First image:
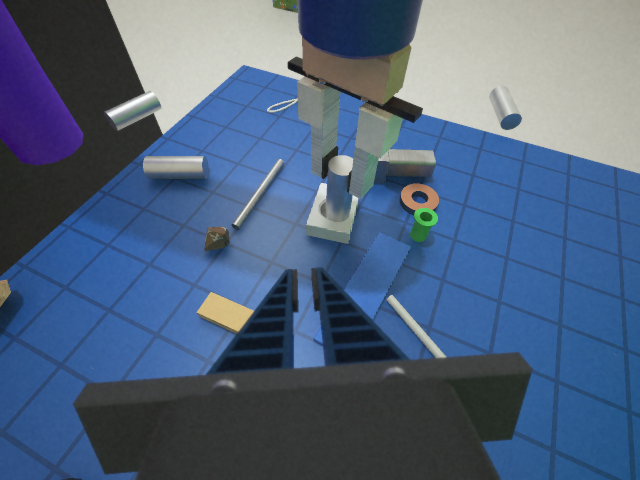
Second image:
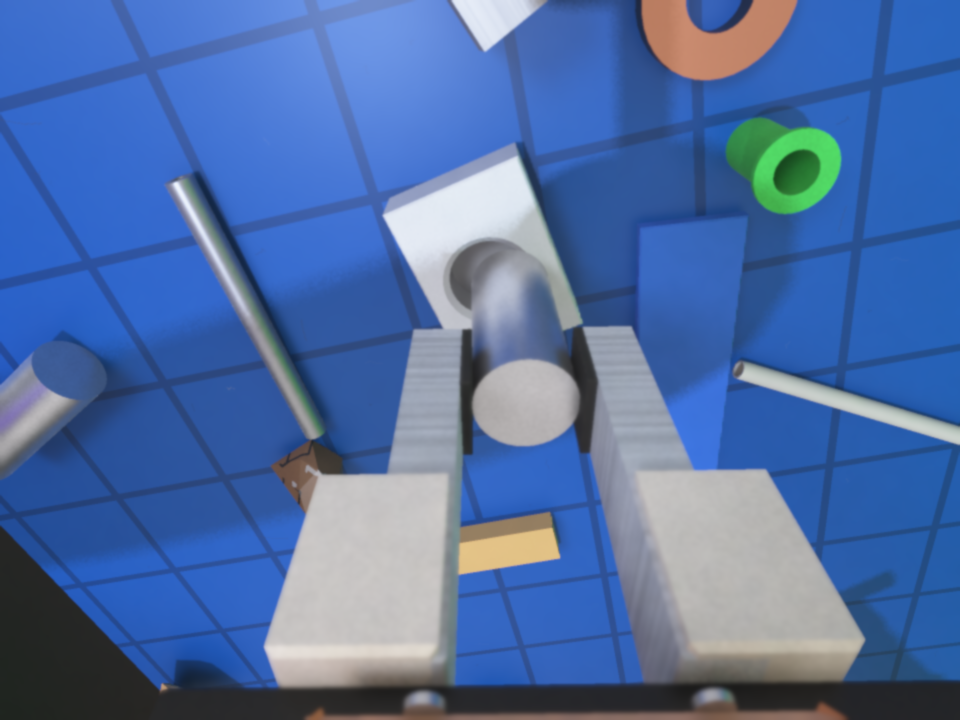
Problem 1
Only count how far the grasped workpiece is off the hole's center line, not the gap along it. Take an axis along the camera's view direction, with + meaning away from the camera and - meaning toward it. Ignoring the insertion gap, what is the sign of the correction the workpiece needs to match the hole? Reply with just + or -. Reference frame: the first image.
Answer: +
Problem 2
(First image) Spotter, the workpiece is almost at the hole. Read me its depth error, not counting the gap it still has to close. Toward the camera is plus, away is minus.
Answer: +4.7 mm
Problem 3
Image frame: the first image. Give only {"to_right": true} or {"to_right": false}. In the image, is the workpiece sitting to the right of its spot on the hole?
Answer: {"to_right": true}
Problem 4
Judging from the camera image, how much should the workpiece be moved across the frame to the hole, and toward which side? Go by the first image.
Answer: 4.8 mm toward the left
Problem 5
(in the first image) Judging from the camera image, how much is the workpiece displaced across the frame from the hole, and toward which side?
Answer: 4.8 mm toward the right
